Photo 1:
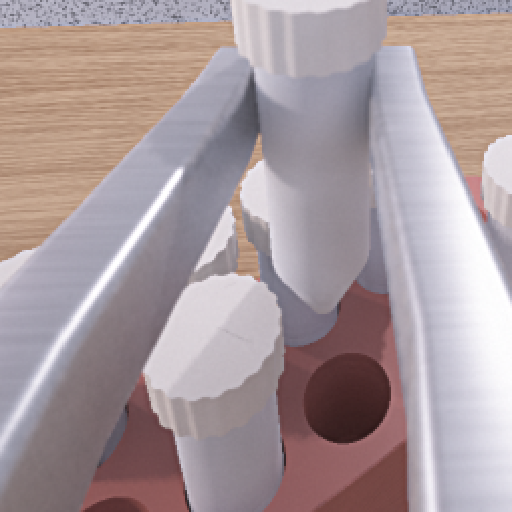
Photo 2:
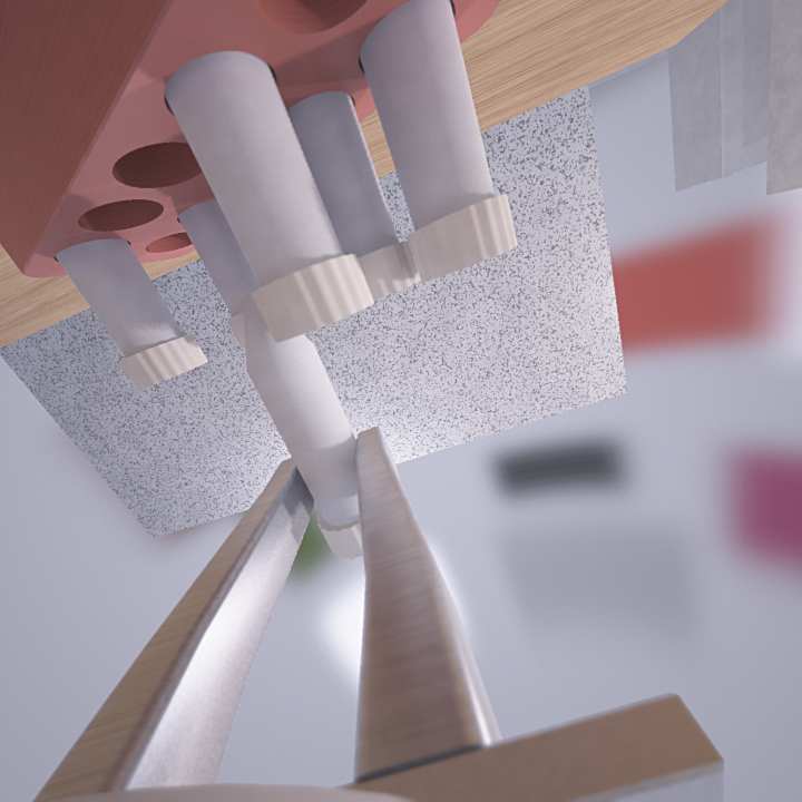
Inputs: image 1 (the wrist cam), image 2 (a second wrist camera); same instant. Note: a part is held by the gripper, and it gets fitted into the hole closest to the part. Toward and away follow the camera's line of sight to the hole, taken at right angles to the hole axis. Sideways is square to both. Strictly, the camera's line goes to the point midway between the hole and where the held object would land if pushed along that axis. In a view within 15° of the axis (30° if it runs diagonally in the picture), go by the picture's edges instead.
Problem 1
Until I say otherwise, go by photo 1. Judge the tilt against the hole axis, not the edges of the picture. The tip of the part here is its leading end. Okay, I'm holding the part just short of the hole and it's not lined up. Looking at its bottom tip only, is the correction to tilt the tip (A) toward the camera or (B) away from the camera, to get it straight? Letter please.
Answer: A
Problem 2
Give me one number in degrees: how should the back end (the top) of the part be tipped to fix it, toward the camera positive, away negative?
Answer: -2.6°
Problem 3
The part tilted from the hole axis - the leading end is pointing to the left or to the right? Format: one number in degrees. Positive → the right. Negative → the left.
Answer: -0.3
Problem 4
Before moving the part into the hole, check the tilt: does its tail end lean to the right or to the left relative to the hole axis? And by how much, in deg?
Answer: right, 0.3°
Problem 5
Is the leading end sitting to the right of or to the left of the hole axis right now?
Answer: left
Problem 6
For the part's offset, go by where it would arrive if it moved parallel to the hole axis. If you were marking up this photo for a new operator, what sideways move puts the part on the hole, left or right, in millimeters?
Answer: Right, 5.6 mm
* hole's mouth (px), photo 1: (347,395)
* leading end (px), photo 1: (324,303)
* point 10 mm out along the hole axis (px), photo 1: (347,373)
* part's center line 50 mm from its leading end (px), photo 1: (318,162)
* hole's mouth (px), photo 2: (163,167)
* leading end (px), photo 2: (251,295)
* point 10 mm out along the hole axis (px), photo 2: (184,205)
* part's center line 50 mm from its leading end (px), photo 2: (315,429)
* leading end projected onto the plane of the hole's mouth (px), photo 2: (181,159)
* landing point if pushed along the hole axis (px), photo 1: (328,395)
